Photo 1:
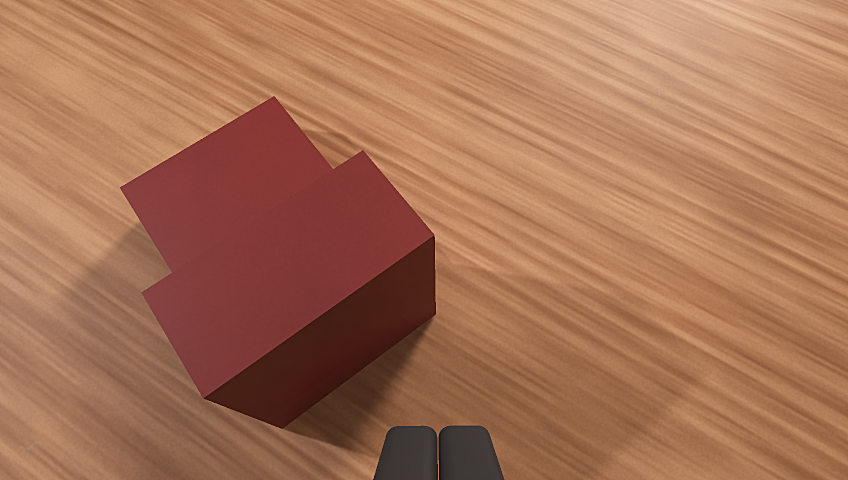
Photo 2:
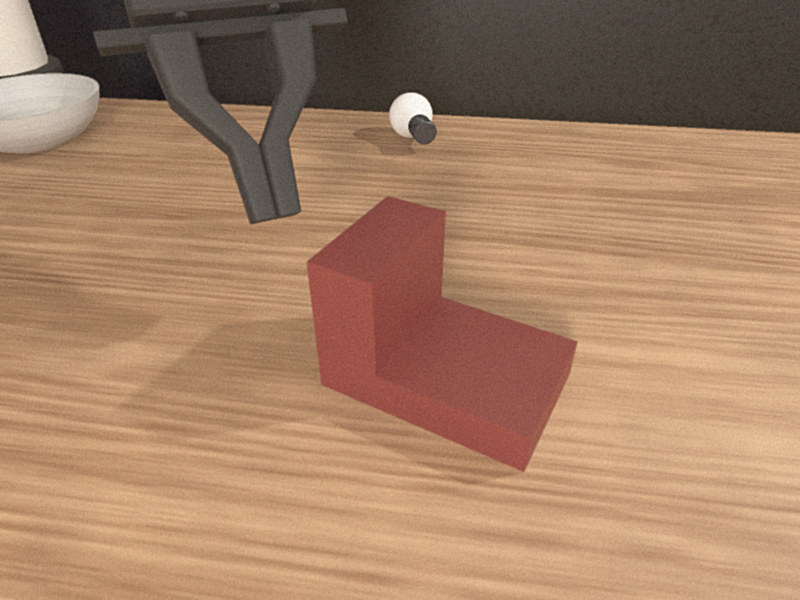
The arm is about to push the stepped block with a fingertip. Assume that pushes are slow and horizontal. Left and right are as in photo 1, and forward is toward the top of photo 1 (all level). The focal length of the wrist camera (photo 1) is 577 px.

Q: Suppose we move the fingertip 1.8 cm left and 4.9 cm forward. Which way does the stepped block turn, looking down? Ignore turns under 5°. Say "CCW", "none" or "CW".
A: CCW

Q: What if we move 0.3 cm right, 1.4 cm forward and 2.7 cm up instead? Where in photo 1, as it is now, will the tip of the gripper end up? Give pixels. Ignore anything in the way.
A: (458, 365)

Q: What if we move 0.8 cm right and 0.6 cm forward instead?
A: (479, 433)

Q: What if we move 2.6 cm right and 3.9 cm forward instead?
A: (559, 271)

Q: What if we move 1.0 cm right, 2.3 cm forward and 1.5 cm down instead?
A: (482, 362)
